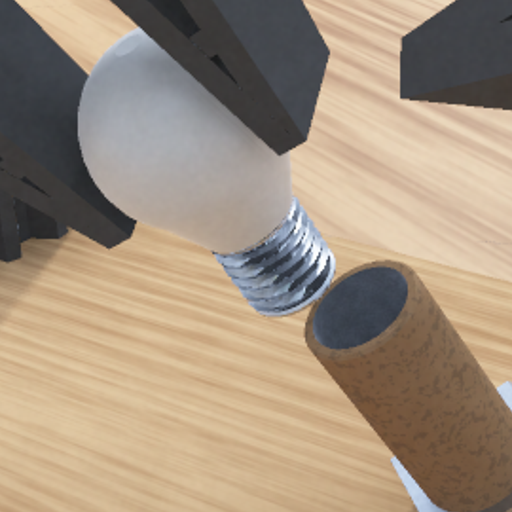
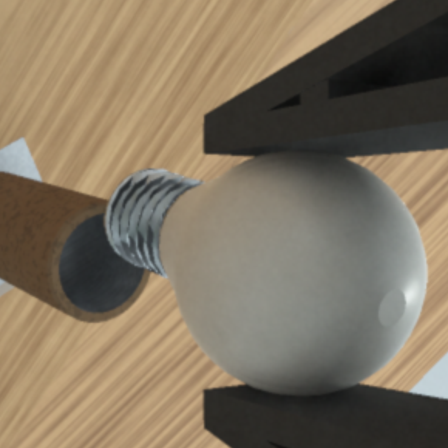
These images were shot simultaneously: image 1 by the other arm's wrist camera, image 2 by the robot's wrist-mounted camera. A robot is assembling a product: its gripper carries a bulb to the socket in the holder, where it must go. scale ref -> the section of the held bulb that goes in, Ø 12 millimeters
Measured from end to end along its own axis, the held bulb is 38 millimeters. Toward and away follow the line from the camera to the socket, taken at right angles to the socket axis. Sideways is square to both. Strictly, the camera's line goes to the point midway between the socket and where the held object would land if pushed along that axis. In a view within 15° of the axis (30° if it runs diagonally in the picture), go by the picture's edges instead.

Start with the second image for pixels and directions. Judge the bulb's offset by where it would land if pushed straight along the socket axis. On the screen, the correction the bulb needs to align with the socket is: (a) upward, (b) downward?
(b) downward
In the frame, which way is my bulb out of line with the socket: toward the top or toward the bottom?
top
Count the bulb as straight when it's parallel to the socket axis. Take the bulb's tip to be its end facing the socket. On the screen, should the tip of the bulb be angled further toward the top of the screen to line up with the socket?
No
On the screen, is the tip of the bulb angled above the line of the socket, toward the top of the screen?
Yes
